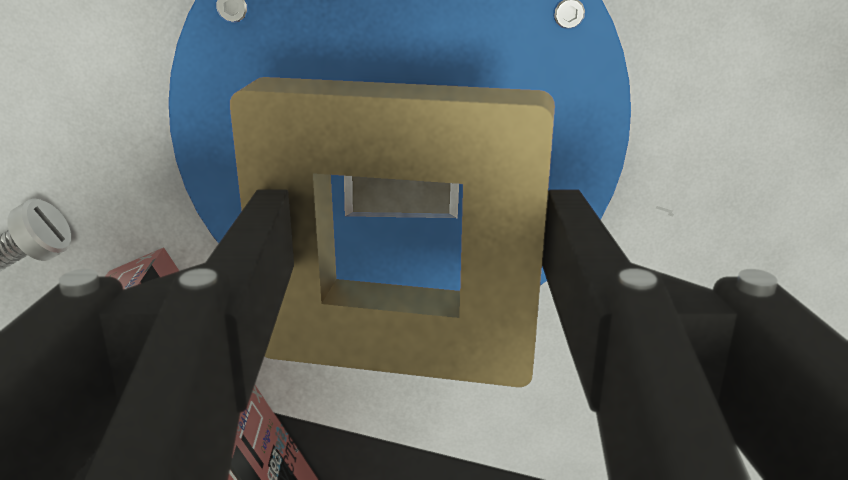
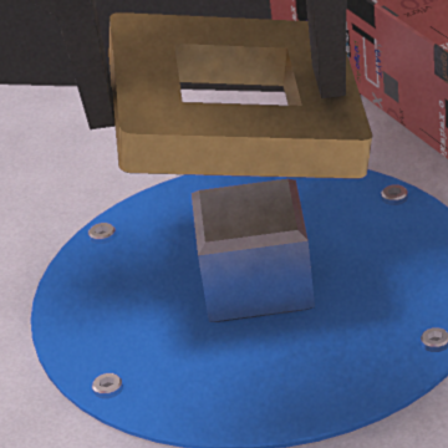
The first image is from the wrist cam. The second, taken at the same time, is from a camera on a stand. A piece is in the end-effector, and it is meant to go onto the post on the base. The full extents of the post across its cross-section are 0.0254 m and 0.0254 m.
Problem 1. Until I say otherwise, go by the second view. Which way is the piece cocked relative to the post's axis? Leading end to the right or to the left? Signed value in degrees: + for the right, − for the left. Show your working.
Leading end at [233, 112]
10 mm back along its center line: [236, 72]
If it were straight, that would be at [228, 73]
The difference has a component of 8.6 px to the right
At about 4.53 px/mm, that's 8.6 / 4.53 = 1.9 mm
Its rear end leans asin(1.9 / 10) = 11° that way, so its leading end points to the left
=> -11
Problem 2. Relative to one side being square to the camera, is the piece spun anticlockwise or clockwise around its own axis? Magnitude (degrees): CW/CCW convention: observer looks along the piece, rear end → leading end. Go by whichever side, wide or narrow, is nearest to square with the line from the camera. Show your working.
Across its leading end, its midline runs from [113, 108] to [349, 116]
Square to the camera, that would run from [113, 99] to [351, 124]
So it's rolled about 8° anticlockwise
=> Anticlockwise, 8°
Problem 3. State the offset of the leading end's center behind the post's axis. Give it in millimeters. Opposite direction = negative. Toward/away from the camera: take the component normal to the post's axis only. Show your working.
The second view: leading end at [233, 112], post at [247, 209]
The first view: leading end at [399, 224], post at [401, 167]
Let g be the gap along the axis, d the offset away from the second view's camera, and s the offset to the right in the second view
s ≈ -0.2 mm
In the second view it looks 22.0 mm out along the axis: 0.82 g + 0.57 d = 22.0
In the first view it looks 10.7 mm out along the axis: 0.34 g + 0.94 d + 0.03 s = 10.7
Solving: g = 25.3 mm, d = 2.3 mm
=> 2.3
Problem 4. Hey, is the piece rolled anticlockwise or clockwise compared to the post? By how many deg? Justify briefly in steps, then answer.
Across its leading end, its midline runs from [113, 108] to [349, 116]
Matched to the post, that would run from [113, 107] to [349, 117]
So it's rolled about 1° anticlockwise
=> Anticlockwise, 1°
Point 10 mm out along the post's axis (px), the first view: [400, 184]
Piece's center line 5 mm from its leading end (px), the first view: [393, 236]
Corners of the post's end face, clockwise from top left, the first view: [350, 118], [453, 119], [449, 213], [352, 211]
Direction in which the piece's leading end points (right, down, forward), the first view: [0.19, -0.43, 0.88]
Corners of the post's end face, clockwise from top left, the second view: [199, 190], [287, 178], [297, 230], [205, 242]
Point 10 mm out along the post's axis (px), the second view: [242, 174]
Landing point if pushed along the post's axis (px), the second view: [245, 204]
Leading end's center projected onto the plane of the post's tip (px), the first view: [402, 176]
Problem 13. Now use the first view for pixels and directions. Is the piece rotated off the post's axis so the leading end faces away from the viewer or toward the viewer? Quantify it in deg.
Toward, 1°
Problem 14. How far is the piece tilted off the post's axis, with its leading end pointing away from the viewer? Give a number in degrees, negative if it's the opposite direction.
-1
